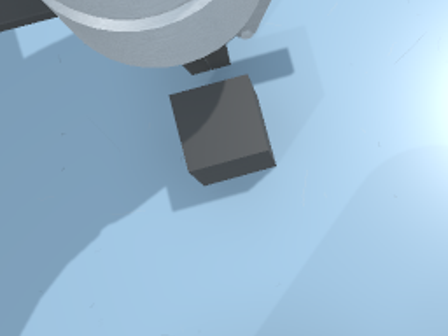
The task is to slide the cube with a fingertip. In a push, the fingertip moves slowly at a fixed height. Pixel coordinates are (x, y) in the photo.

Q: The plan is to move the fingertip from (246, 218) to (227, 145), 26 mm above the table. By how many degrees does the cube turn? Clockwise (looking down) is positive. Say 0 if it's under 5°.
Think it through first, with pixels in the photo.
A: In the photo, it goes mostly up.
The center of mass is at (225, 132). Projected to the push's height, it's at (220, 126).
The push's line passes through the center of mass.
Pushing up, through the center of mass, slides it with almost no turn.
Answer: 0
